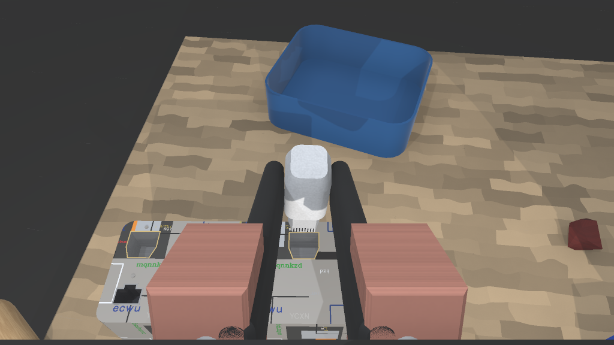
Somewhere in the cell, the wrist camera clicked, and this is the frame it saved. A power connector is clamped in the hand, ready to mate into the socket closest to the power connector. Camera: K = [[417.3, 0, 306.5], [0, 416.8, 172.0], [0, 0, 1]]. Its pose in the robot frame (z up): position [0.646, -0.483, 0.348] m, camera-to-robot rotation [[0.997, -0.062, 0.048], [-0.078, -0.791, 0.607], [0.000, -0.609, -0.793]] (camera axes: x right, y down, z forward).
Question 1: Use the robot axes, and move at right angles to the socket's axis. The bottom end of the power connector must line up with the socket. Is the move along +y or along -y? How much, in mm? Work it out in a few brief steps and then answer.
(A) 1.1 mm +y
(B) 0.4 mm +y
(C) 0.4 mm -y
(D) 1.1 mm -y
Move right ≈ 0.0 mm, along [1.00, -0.06, 0.00]
Move to the far side ≈ 1.1 mm, along [0.06, 1.00, 0.00]
y: 0.0 × -0.06 + 1.1 × 1.0 = 1.1 mm
Answer: A
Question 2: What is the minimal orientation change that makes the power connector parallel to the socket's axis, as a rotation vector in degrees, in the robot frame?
[-5, -3, 0]
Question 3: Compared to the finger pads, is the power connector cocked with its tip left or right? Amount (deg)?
Left, 3°
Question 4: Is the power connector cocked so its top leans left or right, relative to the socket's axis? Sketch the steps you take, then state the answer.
Tip at [303, 217]
30 mm back along its center line: [306, 185]
If it were straight, that would be at [303, 180]
The difference has a component of 3.6 px right
At about 2.39 px/mm, that's 3.6 / 2.39 = 1.5 mm
Its top leans asin(1.5 / 30) = 3° that way, so its tip points left
Answer: Right
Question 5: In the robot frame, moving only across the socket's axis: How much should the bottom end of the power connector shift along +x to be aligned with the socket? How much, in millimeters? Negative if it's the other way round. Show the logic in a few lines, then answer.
Move right ≈ 0.0 mm, along [1.00, -0.06, 0.00]
Move to the far side ≈ 1.1 mm, along [0.06, 1.00, 0.00]
x: 0.0 × 1.0 + 1.1 × 0.06 = 0.1 mm
Answer: +0.1
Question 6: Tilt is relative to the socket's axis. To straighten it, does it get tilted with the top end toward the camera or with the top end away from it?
Top away
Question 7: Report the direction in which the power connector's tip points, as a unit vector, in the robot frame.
[-0.04, 0.09, -1.00]
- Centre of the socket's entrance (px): [303, 245]
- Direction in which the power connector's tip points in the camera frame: [-0.05, 0.54, 0.84]
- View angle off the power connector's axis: 27°
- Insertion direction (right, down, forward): [0.00, 0.61, 0.79]
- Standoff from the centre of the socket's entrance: 30.1 mm
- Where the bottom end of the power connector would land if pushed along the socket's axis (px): [303, 247]
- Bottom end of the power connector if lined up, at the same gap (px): [303, 215]
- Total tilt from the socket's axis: 6°
